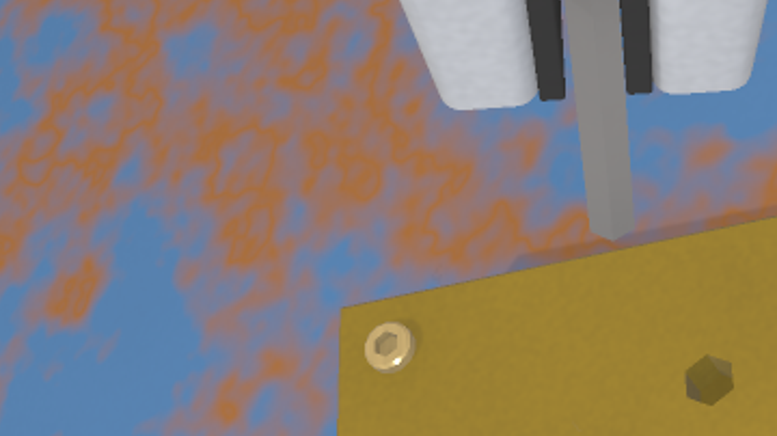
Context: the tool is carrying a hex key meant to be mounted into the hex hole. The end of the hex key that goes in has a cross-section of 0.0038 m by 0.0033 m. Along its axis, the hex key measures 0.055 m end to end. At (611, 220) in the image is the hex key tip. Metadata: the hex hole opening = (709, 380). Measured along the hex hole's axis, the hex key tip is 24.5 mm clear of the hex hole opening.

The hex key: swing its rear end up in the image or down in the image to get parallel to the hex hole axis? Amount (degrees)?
down, 1°
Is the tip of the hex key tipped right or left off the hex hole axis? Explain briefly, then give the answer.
Tip at (611, 220)
20 mm back along its center line: (598, 70)
If it were straight, that would be at (513, 84)
The difference has a component of 82.4 px right
At about 14.77 px/mm, that's 82.4 / 14.77 = 5.6 mm
Its rear end leans asin(5.6 / 20) = 16° that way, so its tip points left
=> left
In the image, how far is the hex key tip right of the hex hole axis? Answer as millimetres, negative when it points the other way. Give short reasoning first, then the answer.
Tip at (611, 220), hex hole at (709, 380)
Gap along the axis ≈ 24.5 mm
Pushed straight in, it lands at (705, 348)
Its miss has a component of 2.6 px left
Scale that way ≈ 11.62 px/mm
Offset = 2.6 / 11.62 = 0.2 mm
=> -0.2
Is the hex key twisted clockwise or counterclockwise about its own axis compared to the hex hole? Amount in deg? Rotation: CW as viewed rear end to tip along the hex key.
0°
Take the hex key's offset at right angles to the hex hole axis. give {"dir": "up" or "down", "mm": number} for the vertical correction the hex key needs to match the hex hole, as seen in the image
{"dir": "down", "mm": 2.9}
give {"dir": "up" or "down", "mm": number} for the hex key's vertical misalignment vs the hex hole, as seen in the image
{"dir": "up", "mm": 2.9}
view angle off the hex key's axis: 29°
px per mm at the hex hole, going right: 11.7
